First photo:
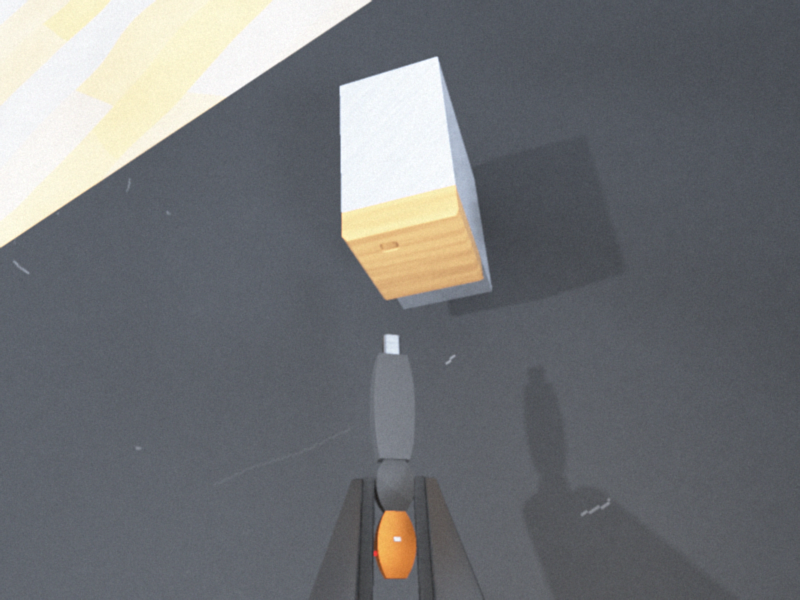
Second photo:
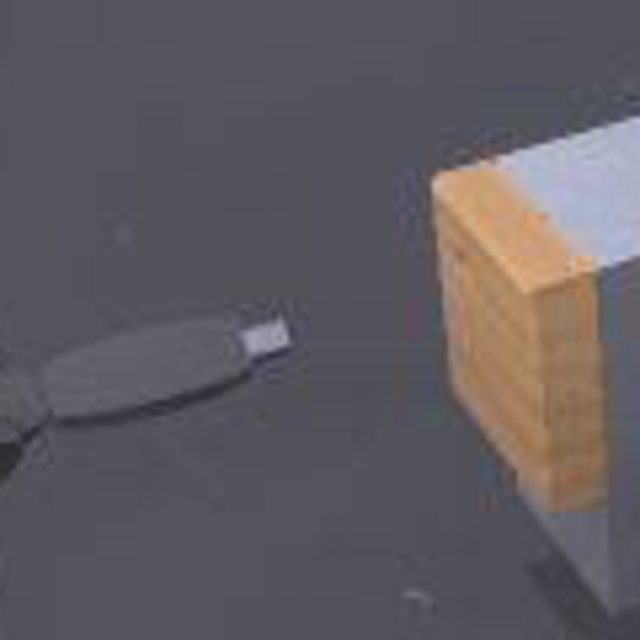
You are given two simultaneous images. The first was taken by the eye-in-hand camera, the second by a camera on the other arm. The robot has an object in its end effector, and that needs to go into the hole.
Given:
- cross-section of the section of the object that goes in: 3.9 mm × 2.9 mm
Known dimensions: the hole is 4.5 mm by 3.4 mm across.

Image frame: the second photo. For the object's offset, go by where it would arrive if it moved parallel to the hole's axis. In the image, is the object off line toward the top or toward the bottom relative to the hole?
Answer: Toward the bottom

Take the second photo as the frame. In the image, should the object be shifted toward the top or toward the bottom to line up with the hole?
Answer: Toward the top

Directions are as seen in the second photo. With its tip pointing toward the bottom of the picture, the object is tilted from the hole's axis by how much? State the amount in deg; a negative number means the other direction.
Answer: +1

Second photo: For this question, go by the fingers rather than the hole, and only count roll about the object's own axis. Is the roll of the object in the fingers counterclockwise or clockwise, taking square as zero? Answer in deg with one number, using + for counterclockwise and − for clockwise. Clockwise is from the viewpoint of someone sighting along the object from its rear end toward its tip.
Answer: -14

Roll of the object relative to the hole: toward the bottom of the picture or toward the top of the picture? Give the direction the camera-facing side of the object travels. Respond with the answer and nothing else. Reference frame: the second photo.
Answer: down

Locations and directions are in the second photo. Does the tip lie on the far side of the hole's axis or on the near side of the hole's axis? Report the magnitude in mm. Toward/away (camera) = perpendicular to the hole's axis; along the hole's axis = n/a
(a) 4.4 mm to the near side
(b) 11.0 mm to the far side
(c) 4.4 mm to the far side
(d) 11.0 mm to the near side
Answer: c

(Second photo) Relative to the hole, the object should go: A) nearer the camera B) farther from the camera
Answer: A

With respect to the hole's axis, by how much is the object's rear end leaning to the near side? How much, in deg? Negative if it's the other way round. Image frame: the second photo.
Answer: -2

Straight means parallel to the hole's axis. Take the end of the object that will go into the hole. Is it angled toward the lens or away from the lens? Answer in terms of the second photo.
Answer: Toward the lens
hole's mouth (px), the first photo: (389, 246)
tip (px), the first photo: (391, 337)
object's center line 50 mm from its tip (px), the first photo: (395, 569)
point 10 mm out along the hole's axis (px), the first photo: (391, 280)
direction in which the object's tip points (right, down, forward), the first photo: [-0.02, -0.87, 0.49]
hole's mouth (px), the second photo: (464, 262)
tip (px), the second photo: (285, 337)
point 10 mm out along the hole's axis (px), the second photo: (386, 285)
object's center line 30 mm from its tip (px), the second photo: (40, 400)
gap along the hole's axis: 22.5 mm
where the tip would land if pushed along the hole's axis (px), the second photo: (459, 285)
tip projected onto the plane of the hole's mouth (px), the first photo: (386, 258)

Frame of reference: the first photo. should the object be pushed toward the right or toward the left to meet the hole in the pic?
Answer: toward the right

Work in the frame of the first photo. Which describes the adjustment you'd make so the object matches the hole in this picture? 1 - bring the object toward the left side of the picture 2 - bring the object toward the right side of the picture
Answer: 2
